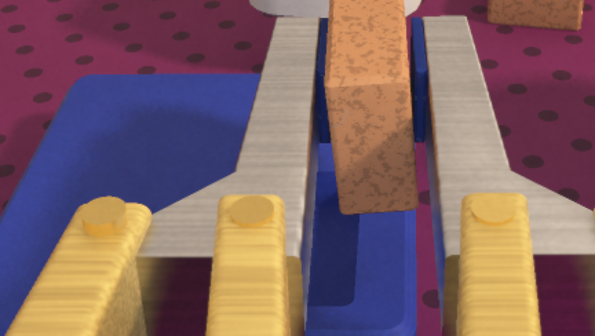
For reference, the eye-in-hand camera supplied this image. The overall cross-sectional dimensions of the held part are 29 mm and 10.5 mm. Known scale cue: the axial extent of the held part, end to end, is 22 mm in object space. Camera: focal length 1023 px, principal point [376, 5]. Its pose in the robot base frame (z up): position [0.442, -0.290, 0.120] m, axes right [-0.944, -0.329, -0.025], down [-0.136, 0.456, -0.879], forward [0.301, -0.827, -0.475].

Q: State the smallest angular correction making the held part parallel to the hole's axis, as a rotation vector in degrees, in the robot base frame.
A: [2, -3, 0]
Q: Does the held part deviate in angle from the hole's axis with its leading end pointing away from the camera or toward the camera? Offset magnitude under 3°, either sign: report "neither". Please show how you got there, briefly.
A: If it were straight, the held part would be seen about 54° from end-on
It's seen about 53° from end-on
Its top leans 54 - 53 = 1° toward the camera, so its leading end points away from the camera
Final answer: neither
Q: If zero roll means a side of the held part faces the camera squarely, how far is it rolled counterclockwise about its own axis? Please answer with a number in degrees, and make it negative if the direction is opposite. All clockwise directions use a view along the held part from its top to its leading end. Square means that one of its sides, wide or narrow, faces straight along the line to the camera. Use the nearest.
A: -3
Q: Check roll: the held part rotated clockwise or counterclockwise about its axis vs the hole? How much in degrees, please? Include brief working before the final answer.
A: Across its leading end, its midline runs from [347, 152] to [409, 147]
Matched to the hole, that would run from [347, 151] to [409, 148]
So it's rolled about 2° counterclockwise
Final answer: Counterclockwise, 2°
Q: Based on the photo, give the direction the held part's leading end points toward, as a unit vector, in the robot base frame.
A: [-0.05, -0.03, -1.00]
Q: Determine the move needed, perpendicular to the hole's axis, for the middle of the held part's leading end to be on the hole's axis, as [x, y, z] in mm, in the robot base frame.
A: [8.9, 3.1, 0.0]
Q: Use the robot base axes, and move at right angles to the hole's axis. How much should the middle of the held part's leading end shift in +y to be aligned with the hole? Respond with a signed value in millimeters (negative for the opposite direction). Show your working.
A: Move right ≈ -9.4 mm, along [-0.92, -0.38, 0.00]
Move away from the camera ≈ 0.5 mm, along [0.38, -0.92, 0.00]
y: -9.4 × -0.38 + 0.5 × -0.92 = 3.1 mm
Final answer: +3.1
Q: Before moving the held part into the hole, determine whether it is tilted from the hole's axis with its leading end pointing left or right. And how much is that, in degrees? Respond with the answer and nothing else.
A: Right, 3°
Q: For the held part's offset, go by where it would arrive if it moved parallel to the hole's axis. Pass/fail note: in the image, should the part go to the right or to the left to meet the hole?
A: To the left
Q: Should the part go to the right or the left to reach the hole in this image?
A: The left
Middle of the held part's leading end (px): [378, 150]
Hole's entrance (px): [319, 233]
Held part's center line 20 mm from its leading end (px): [367, 31]
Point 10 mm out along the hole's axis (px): [316, 180]
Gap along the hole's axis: 15.3 mm
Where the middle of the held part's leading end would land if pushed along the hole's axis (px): [381, 231]
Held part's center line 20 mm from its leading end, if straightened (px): [375, 30]
